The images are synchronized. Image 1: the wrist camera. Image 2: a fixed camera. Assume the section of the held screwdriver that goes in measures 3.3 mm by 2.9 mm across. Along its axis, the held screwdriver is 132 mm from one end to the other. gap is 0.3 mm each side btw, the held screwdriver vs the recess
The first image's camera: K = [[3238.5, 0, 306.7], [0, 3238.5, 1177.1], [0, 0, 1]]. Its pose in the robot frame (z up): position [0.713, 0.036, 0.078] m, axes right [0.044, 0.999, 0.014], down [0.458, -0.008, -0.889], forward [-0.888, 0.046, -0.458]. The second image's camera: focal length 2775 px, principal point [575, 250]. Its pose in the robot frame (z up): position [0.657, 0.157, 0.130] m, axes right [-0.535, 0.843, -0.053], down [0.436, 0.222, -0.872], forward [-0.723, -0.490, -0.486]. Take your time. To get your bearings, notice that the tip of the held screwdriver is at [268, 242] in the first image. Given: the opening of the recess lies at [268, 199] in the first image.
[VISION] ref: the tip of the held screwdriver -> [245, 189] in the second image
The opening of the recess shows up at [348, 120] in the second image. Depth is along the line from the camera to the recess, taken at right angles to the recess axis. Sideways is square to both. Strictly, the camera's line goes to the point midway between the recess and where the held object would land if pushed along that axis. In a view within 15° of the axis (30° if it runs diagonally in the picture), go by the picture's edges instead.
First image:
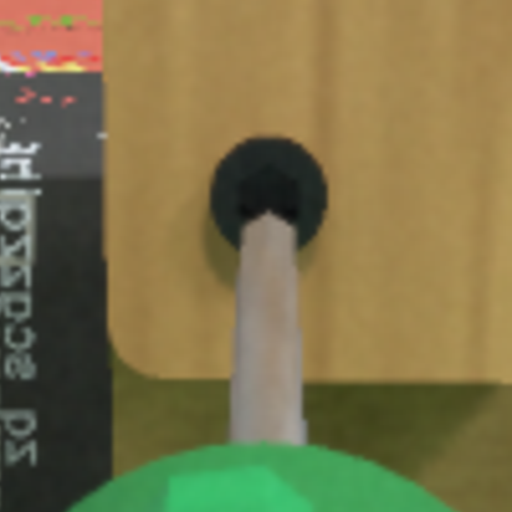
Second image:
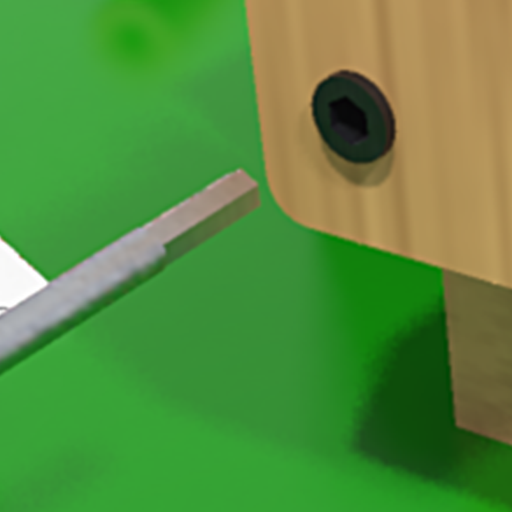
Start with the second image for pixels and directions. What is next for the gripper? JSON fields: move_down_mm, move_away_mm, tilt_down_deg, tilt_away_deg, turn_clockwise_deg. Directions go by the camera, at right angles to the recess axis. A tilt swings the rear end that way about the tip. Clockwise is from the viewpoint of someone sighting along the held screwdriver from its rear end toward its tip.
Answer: {"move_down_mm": -0.2, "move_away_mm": -0.1, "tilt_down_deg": 0, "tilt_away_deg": 0, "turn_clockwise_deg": 0}
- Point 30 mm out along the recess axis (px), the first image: [267, 311]
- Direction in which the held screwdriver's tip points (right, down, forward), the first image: [-0.01, -0.46, 0.89]
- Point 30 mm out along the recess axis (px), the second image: [58, 304]
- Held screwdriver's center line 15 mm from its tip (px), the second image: [96, 283]
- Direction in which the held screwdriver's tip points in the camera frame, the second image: [0.57, -0.43, 0.71]
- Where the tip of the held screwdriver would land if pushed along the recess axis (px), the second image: [349, 123]
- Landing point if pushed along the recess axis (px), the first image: [269, 202]
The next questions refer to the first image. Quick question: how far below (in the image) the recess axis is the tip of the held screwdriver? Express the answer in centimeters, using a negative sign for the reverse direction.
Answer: +0.02
